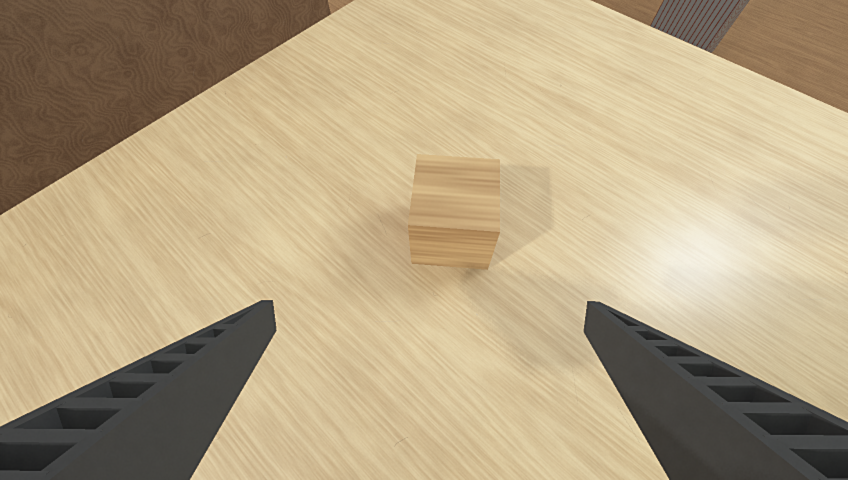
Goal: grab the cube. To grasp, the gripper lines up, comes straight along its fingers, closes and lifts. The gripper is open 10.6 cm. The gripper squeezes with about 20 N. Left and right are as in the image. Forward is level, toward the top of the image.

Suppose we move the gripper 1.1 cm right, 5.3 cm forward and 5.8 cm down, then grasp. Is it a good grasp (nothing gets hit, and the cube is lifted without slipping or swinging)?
No.

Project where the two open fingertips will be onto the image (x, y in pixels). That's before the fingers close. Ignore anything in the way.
(350, 251) and (548, 251)

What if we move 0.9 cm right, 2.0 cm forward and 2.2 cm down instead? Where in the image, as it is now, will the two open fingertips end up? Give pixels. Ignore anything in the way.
(322, 285) and (577, 286)

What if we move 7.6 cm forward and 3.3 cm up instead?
(281, 82) and (576, 81)

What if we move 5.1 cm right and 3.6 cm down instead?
(425, 340) and (678, 341)

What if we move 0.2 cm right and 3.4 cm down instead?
(307, 339) and (561, 341)

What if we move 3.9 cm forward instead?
(292, 218) and (565, 219)

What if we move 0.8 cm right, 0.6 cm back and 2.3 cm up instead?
(270, 311) and (647, 313)
